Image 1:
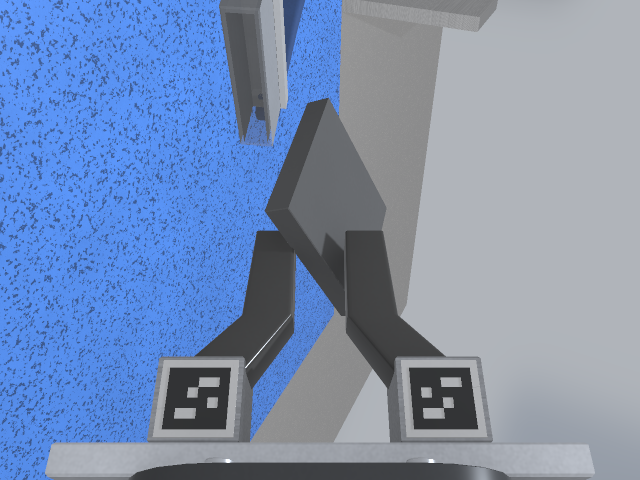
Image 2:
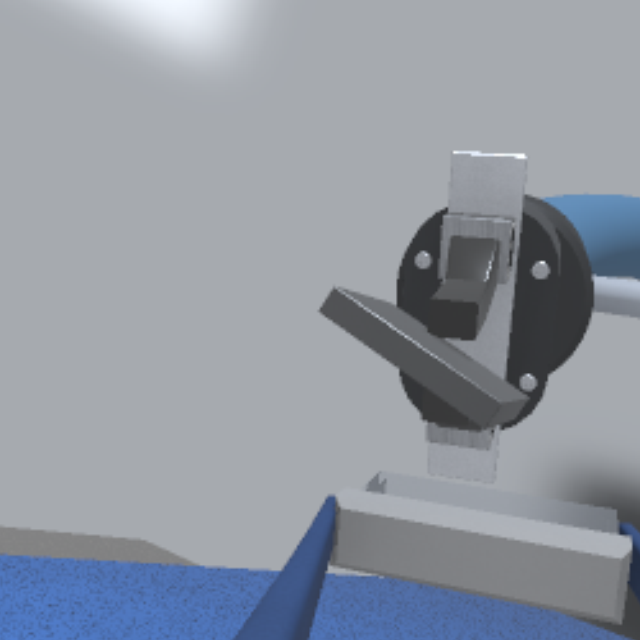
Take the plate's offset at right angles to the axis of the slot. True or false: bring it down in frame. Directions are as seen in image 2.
True

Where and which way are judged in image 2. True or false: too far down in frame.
False

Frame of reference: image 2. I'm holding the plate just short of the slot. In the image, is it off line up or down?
up

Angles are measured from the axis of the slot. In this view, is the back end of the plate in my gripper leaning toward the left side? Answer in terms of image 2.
No

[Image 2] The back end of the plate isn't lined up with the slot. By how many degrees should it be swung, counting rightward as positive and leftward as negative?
-3°

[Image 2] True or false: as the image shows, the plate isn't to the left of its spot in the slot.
False

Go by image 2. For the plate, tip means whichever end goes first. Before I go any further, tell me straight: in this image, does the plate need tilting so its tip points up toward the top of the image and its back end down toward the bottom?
No
